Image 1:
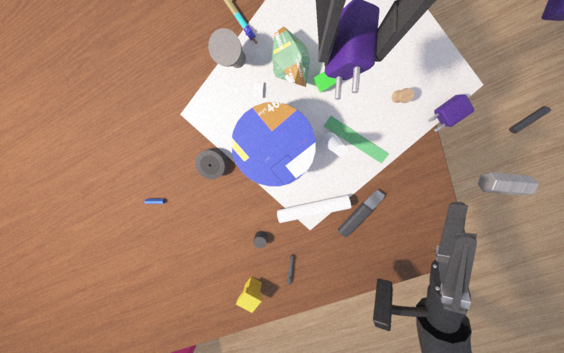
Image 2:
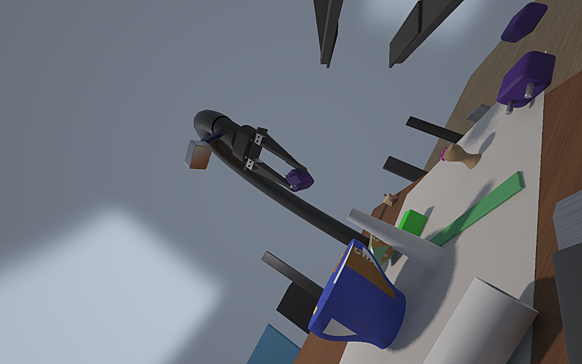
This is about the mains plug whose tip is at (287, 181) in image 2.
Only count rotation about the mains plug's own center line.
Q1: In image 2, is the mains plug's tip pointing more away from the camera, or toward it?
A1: toward

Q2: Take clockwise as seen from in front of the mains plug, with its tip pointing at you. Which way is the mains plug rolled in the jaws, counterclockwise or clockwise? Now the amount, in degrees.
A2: 23.3 degrees clockwise
